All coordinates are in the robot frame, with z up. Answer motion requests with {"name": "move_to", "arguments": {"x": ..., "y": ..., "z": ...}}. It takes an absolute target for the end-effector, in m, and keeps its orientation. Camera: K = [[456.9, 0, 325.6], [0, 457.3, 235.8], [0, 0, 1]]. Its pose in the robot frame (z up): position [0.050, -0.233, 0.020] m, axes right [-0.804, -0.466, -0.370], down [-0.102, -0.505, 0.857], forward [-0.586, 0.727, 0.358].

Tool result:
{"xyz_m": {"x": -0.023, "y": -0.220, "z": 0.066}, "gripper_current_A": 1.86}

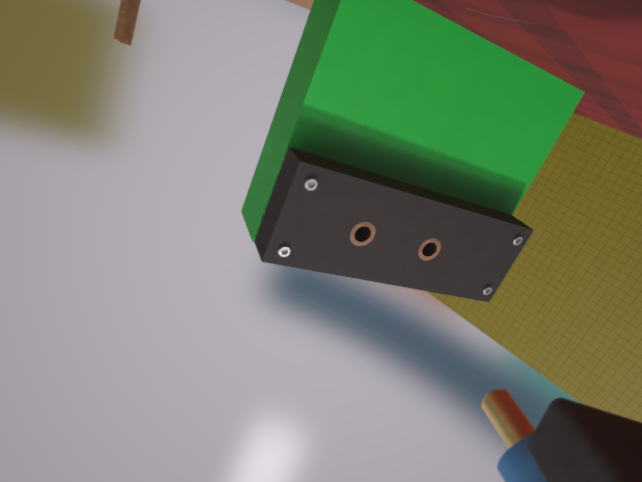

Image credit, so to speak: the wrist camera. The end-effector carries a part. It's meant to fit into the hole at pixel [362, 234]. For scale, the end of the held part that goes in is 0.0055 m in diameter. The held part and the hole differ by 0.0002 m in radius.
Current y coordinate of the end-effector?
-0.220 m
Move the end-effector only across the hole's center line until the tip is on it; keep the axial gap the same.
{"name": "move_to", "arguments": {"x": -0.031, "y": -0.222, "z": 0.071}}
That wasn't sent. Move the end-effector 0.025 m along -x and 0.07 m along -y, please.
{"name": "move_to", "arguments": {"x": -0.048, "y": -0.290, "z": 0.066}}
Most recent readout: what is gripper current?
1.86 A
